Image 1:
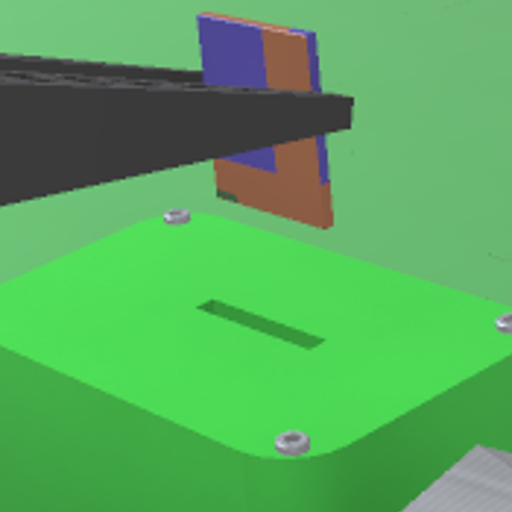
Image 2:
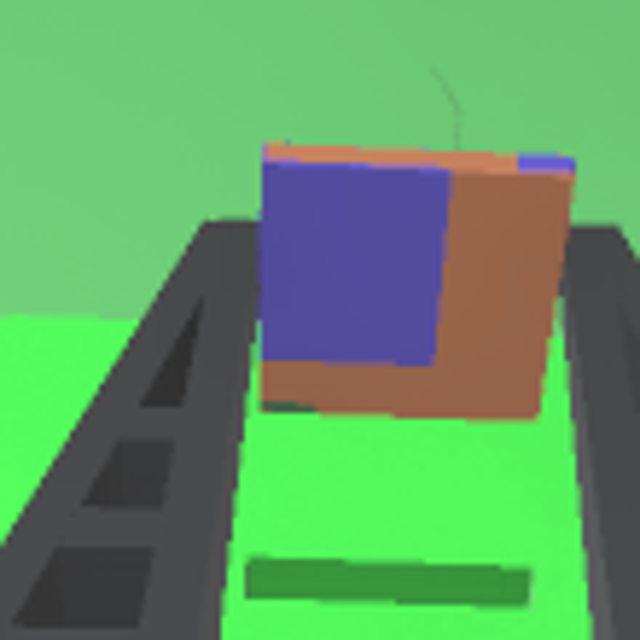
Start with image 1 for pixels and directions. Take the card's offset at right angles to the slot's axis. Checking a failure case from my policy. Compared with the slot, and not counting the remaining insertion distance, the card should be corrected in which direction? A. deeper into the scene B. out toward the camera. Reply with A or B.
B
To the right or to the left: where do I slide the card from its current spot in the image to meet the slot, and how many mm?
To the left, 4.3 mm
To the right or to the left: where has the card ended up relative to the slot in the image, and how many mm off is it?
To the right, 4.3 mm
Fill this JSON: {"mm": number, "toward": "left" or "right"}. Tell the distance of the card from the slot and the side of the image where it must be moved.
{"mm": 4.3, "toward": "left"}
